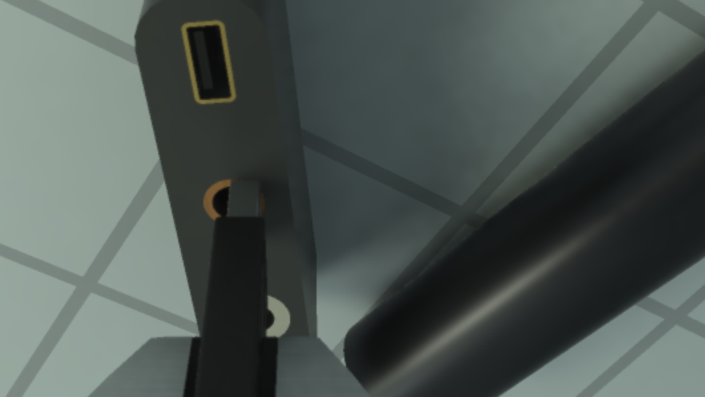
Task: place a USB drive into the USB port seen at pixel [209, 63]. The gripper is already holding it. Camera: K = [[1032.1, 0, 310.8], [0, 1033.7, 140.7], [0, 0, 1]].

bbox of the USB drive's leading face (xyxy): [230, 179, 262, 238]
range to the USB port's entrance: 14.7 cm
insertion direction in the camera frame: [0.00, -0.60, 0.80]
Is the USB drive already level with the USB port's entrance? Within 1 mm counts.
yes
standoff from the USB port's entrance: 0.1 mm
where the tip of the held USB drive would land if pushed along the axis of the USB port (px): (246, 208)
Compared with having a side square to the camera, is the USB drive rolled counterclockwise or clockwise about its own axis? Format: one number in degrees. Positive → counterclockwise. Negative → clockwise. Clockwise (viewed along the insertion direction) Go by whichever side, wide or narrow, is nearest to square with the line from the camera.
5.5
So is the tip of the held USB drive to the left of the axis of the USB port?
no
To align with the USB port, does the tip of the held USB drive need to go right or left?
left
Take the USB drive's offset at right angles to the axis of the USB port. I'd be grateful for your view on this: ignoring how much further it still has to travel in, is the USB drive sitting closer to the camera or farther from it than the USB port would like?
farther
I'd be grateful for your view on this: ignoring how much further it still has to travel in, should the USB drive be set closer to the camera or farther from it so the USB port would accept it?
closer
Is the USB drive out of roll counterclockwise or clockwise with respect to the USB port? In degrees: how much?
5.3° clockwise
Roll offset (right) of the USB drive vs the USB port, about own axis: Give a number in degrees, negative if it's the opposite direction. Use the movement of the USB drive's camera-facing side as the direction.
5.3
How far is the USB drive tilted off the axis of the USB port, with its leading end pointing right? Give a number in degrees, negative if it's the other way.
0.0
